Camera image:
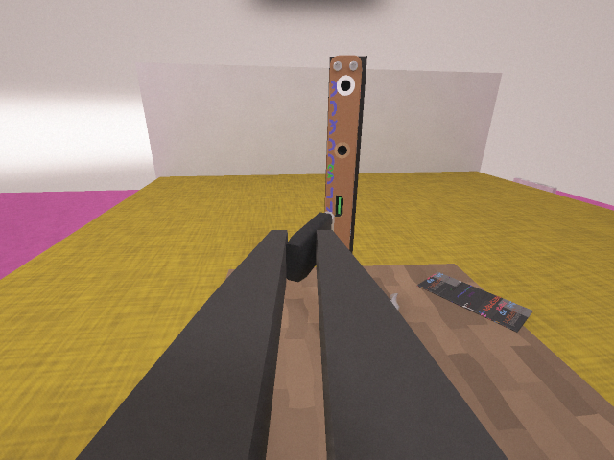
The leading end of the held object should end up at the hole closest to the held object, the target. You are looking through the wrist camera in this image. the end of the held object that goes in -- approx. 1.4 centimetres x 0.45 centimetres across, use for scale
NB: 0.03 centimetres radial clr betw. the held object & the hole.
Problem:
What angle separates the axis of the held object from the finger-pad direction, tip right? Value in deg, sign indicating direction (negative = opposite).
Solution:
22
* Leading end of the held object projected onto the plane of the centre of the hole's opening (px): [336, 203]
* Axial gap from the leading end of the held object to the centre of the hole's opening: 39.4 mm
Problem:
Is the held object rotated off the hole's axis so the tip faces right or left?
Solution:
Right
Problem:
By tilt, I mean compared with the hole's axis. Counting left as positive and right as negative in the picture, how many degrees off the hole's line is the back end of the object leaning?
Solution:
11°
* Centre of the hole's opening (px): [339, 206]
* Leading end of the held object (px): [330, 224]
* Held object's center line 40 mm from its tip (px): [301, 254]
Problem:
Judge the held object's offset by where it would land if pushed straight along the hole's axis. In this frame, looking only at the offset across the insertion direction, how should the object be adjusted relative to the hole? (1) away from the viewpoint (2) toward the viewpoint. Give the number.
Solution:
1
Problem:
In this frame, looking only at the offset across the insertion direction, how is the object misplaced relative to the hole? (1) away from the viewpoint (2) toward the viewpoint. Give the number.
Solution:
2
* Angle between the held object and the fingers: 22°
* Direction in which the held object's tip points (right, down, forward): [0.37, -0.34, 0.87]
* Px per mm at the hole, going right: 1.5
